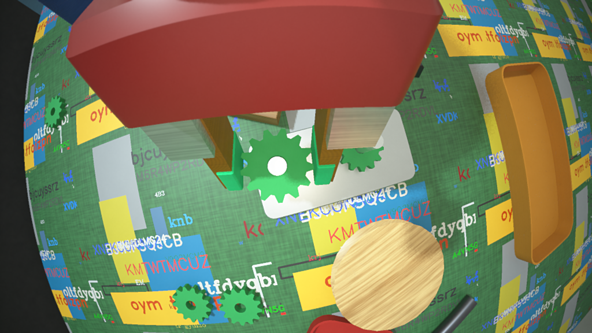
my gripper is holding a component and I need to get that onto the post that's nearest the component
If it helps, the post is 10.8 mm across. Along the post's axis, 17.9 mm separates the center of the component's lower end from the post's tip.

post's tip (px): [282, 166]
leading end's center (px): [277, 166]
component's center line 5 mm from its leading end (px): [277, 165]
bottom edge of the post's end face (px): [282, 174]
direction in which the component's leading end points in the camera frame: [-0.08, 0.03, 1.00]
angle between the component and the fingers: 24°
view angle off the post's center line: 3°
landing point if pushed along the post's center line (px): [278, 166]

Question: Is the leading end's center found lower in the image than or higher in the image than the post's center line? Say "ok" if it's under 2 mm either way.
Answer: ok

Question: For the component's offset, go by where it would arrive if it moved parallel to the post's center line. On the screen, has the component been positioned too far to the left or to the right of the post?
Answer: It has been positioned too far to the left.

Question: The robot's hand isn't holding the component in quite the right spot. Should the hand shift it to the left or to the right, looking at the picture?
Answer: It should shift it to the right.
